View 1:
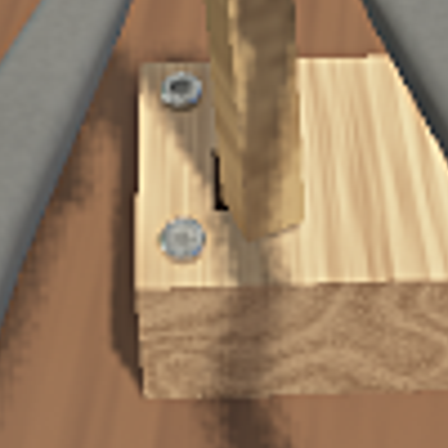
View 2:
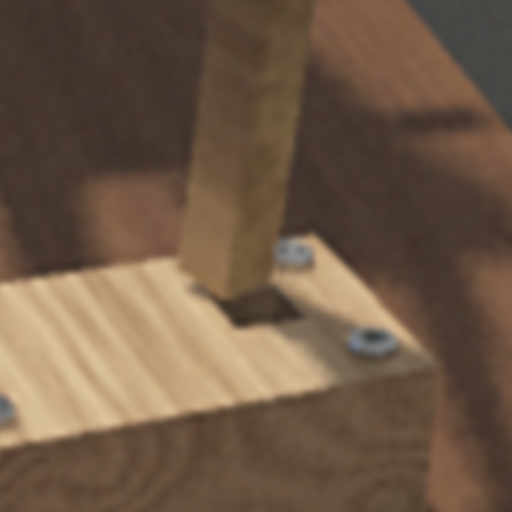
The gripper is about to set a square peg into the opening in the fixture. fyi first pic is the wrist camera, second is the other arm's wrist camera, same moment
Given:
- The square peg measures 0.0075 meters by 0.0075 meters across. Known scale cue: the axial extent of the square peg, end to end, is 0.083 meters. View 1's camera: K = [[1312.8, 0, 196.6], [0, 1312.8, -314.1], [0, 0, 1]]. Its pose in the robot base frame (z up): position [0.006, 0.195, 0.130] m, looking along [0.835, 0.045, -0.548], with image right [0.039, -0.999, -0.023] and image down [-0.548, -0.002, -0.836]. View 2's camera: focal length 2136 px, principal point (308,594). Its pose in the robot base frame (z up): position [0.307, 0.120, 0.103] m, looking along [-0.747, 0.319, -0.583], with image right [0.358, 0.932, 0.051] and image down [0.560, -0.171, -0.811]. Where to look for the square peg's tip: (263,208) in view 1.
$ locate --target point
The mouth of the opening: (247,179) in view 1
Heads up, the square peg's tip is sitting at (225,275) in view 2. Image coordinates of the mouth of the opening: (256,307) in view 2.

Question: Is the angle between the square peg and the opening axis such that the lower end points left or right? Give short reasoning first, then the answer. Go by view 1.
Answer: Lower end at (263,208)
30 mm back along its center line: (249,11)
If it were straight, that would be at (264,35)
The difference has a component of 14.9 px left
At about 9.23 px/mm, that's 14.9 / 9.23 = 1.6 mm
Its tail end leans asin(1.6 / 30) = 3° that way, so its lower end points right
Answer: right
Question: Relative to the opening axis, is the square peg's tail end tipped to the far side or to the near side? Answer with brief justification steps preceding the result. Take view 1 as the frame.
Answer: Lower end at (263,208)
30 mm back along its center line: (249,11)
If it were straight, that would be at (264,35)
The difference has a component of 25.5 px to the far side
At about 7.03 px/mm, that's 25.5 / 7.03 = 3.6 mm
Its tail end leans asin(3.6 / 30) = 7° that way, so its lower end points to the near side
Answer: far side
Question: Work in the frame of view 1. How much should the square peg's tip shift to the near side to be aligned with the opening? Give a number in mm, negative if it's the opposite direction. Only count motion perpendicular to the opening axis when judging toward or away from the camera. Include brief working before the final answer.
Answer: View 1: lower end at (263,208), opening at (247,179)
View 2: lower end at (225,275), opening at (256,307)
Let g be the gap along the axis, d the offset away from view 1's camera, and s the offset to the right in view 1
s ≈ 1.9 mm
In view 1 it looks -3.3 mm out along the axis: 0.59 g + 0.81 d - 0.01 s = -3.3
In view 2 it looks 3.4 mm out along the axis: 0.88 g - 0.44 d - 0.17 s = 3.4
Solving: g = 1.6 mm, d = -5.2 mm
Answer: -5.2
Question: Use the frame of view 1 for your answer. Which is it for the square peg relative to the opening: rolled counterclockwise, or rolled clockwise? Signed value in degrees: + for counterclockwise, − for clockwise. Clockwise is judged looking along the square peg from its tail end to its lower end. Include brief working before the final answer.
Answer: Across its lower end, its midline runs from (234,219) to (291,197)
Matched to the opening, that would run from (231,210) to (294,206)
So it's rolled about 21° counterclockwise
Answer: 21
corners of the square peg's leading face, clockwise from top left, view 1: (221,197), (278,175), (305,220), (247,243)
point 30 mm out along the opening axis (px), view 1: (246,9)
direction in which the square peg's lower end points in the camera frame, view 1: [0.07, 0.90, 0.44]
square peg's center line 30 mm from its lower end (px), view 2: (259,31)
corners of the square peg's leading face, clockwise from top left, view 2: (177,269), (226,249), (271,280), (223,301)
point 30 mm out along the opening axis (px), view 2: (267,49)
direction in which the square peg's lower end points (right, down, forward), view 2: [-0.14, 0.75, 0.65]
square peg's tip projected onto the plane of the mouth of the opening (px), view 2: (224,288)
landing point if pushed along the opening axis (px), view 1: (263,217)
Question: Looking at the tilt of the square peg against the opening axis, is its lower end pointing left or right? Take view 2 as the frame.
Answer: left
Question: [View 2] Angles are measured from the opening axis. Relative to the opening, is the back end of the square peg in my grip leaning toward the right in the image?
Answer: Yes
